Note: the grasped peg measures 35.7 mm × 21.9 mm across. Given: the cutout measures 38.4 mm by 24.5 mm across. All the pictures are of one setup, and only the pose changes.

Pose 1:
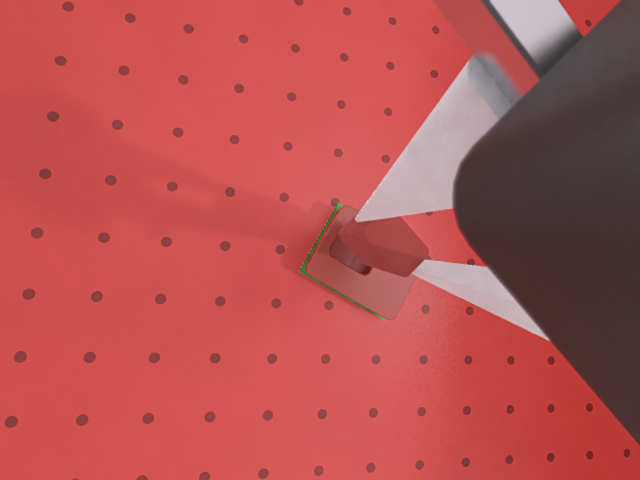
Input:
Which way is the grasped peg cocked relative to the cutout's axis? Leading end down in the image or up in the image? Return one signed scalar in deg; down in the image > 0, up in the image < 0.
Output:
-3.5

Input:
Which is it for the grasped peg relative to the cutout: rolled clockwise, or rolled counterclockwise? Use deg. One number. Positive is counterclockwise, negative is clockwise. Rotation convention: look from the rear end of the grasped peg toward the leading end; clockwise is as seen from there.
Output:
-16.3

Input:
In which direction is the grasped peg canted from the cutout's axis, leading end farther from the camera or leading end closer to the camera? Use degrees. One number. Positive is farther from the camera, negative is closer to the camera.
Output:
0.9

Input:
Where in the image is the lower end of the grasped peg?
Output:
(362, 240)

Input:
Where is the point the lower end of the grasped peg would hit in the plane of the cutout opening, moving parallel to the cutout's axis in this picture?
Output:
(354, 242)

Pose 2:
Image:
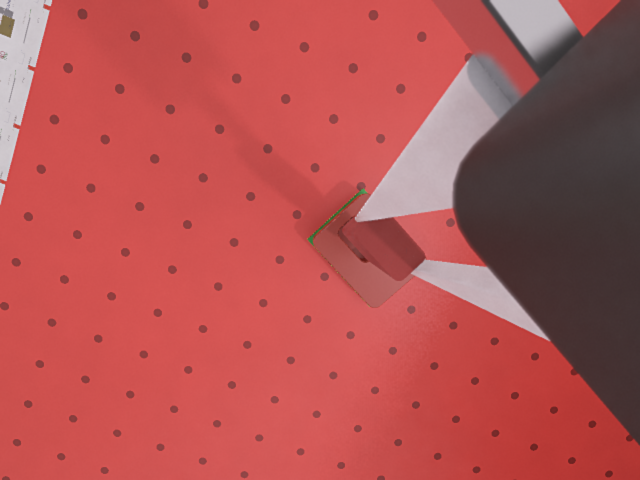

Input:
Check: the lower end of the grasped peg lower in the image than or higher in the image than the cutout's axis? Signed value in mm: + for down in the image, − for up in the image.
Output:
-5.0

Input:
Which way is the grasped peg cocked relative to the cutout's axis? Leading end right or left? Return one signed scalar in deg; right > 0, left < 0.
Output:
-1.5

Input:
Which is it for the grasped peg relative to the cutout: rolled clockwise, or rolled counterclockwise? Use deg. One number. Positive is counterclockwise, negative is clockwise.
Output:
0.3

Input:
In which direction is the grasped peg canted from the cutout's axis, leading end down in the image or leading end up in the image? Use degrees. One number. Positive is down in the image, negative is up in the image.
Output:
1.5

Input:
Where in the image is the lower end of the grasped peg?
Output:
(366, 237)

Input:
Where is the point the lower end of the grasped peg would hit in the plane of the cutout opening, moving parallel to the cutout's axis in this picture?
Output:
(359, 233)

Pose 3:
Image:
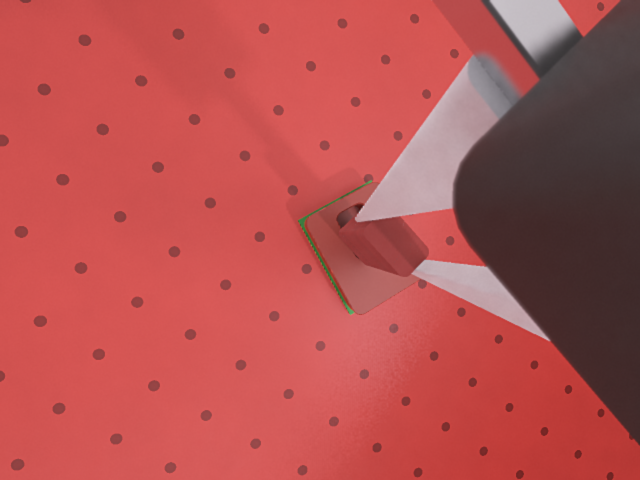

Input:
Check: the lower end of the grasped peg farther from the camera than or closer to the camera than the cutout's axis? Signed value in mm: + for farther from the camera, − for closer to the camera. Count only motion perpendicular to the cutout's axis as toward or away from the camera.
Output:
0.3

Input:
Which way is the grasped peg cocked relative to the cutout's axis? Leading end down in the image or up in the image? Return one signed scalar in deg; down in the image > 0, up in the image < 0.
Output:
0.0

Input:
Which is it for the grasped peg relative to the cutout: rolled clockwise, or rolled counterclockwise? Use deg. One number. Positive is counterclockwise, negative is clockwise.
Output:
14.6

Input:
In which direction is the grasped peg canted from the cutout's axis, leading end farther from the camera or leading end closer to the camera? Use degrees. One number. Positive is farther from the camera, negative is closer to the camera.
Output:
0.0

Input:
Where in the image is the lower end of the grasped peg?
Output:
(362, 240)

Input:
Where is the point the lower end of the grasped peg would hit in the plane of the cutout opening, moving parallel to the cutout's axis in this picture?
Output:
(361, 240)

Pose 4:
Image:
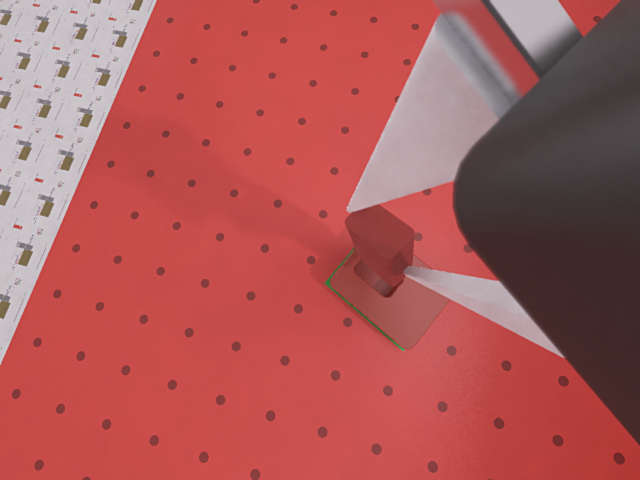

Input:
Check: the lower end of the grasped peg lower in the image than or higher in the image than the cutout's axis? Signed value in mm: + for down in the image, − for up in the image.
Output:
-7.3

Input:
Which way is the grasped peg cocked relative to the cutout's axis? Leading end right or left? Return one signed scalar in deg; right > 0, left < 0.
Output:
14.6

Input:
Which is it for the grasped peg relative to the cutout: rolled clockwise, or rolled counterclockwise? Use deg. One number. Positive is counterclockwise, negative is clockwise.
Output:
-5.7

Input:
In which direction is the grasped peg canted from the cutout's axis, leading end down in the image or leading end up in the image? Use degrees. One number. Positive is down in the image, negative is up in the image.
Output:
14.2

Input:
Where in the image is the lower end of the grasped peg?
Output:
(384, 261)

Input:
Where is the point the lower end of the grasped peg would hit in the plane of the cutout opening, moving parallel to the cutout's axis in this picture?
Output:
(377, 264)

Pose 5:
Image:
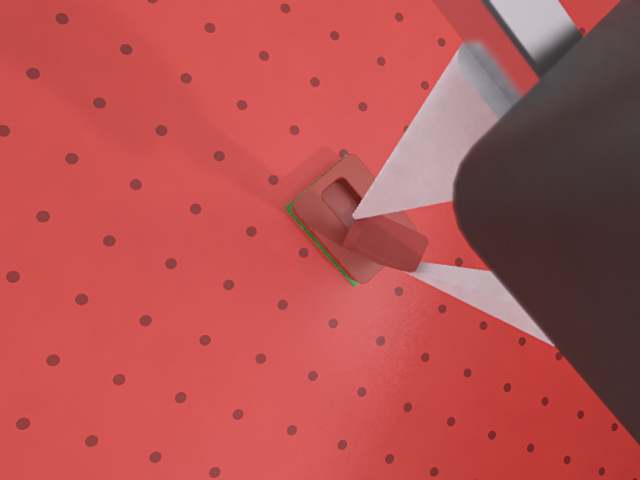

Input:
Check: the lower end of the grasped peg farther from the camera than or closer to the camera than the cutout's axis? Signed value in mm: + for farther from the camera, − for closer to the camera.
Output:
6.9

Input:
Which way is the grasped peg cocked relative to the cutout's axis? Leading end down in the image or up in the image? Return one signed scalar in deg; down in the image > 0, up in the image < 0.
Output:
2.8

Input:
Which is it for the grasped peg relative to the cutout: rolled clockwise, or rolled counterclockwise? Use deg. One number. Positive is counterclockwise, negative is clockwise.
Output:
23.1

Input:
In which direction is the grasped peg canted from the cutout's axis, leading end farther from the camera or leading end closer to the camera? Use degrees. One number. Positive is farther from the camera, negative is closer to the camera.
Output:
8.8

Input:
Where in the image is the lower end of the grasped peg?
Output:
(368, 243)

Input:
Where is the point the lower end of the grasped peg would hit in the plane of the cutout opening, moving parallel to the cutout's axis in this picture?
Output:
(364, 243)

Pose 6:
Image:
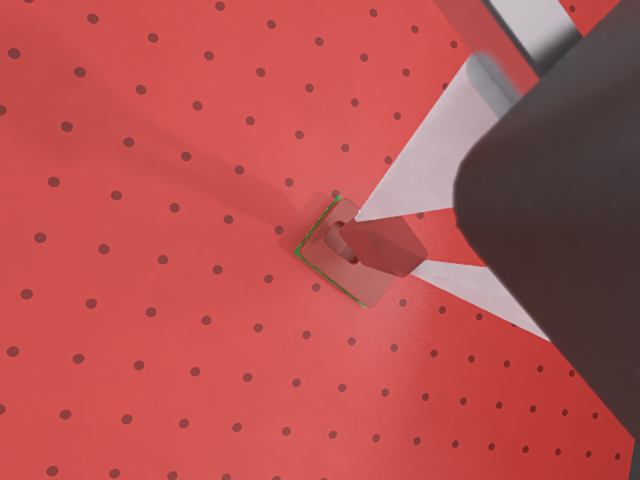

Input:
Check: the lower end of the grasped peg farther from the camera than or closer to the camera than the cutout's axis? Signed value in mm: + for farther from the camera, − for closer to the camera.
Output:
-0.2

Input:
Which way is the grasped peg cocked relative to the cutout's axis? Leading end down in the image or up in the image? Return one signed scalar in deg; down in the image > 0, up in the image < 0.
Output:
0.0

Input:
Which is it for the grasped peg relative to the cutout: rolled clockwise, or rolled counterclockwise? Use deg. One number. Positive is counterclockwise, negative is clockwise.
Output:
-13.9

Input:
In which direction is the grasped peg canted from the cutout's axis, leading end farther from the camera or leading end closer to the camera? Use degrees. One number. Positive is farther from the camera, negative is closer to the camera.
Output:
2.3

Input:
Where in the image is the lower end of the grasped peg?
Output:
(362, 240)

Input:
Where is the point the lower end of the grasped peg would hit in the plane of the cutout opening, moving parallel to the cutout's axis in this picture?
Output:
(346, 240)
